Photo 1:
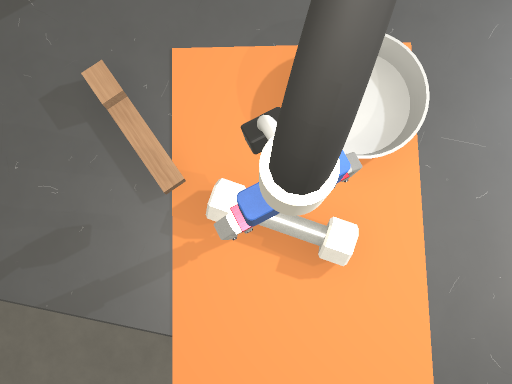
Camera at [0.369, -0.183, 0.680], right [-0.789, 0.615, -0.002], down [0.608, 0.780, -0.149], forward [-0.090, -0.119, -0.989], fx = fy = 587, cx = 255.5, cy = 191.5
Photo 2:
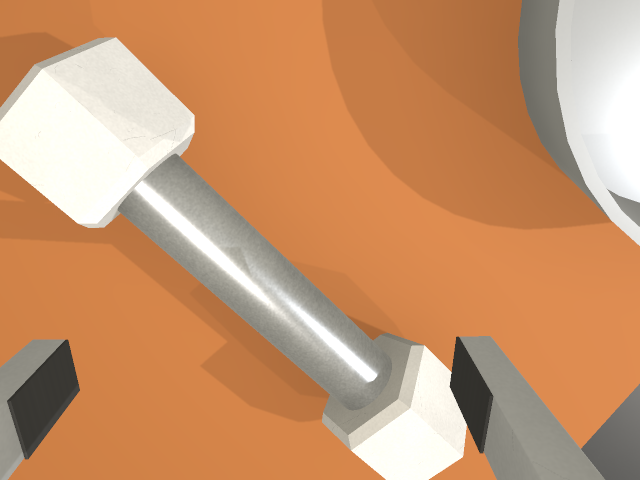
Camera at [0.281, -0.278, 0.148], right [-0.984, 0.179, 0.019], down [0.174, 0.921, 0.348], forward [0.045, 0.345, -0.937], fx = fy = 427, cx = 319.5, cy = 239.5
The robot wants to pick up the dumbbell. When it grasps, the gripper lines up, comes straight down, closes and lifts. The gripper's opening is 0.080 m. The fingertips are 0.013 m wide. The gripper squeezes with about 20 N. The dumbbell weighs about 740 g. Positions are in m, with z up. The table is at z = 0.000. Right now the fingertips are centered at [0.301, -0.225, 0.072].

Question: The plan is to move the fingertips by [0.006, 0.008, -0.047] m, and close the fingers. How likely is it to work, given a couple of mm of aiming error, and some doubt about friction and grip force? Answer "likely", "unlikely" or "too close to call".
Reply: unlikely

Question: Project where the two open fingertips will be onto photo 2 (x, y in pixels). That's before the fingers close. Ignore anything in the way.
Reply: [141, 296] and [389, 295]

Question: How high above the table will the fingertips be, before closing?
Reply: 0.025 m
